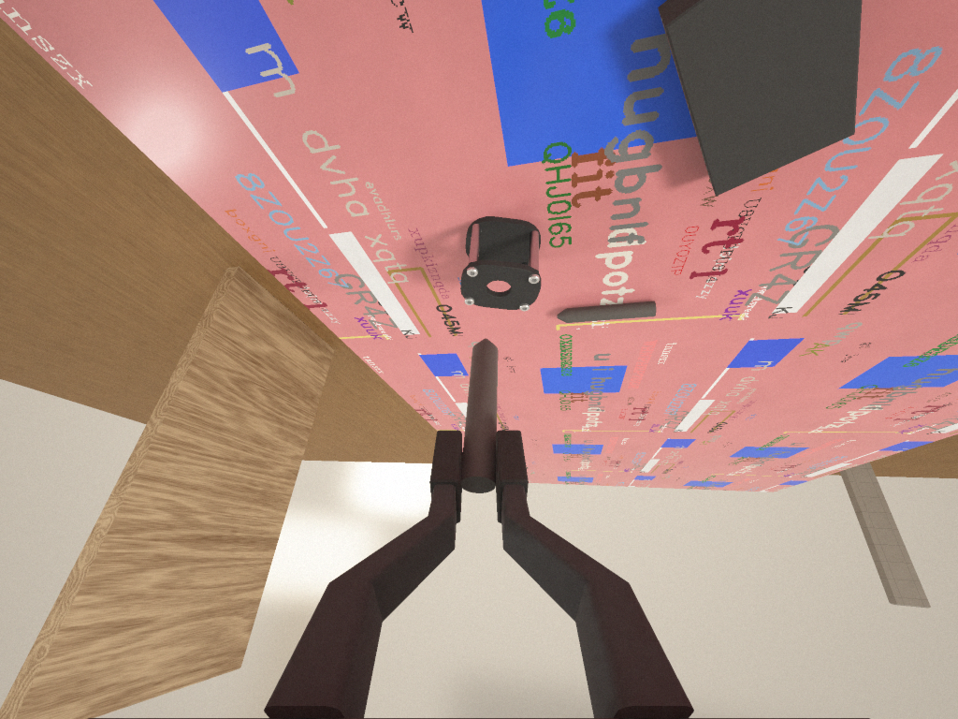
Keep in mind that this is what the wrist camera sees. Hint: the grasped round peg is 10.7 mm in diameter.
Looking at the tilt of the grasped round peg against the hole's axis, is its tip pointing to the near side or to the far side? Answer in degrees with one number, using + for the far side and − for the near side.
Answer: 18
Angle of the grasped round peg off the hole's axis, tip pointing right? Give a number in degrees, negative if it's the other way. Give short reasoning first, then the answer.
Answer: Tip at (485, 340)
50 mm back along its center line: (480, 441)
If it were straight, that would be at (477, 459)
The difference has a component of 2.5 px right
At about 2.88 px/mm, that's 2.5 / 2.88 = 0.9 mm
Its rear end leans asin(0.9 / 50) = 1° that way, so its tip points left
Answer: -1
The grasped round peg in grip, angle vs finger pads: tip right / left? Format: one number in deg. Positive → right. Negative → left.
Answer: 3
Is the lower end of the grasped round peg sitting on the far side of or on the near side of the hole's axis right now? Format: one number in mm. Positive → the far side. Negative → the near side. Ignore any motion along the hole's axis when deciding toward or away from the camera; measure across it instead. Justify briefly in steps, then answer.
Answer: Tip at (485, 340), hole at (498, 289)
Gap along the axis ≈ 45.7 mm
Pushed straight in, it lands at (491, 260)
Its miss has a component of 28.7 px to the near side
Scale that way ≈ 1.31 px/mm
Offset = 28.7 / 1.31 = 21.9 mm
Answer: -21.9
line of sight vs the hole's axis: 51 deg
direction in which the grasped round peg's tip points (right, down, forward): [0.05, -0.70, 0.71]
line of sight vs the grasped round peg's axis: 42 deg
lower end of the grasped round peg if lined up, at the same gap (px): (494, 364)
